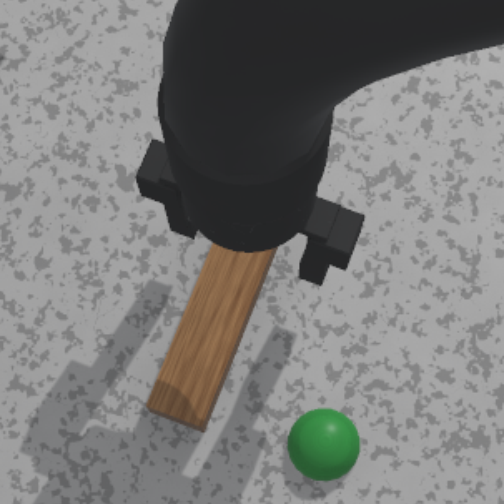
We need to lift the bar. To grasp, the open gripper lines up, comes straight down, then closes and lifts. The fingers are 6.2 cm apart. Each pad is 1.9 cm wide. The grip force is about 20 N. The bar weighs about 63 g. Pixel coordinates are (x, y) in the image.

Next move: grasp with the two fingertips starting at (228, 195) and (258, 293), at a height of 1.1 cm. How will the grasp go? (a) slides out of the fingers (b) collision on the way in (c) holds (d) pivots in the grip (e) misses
b
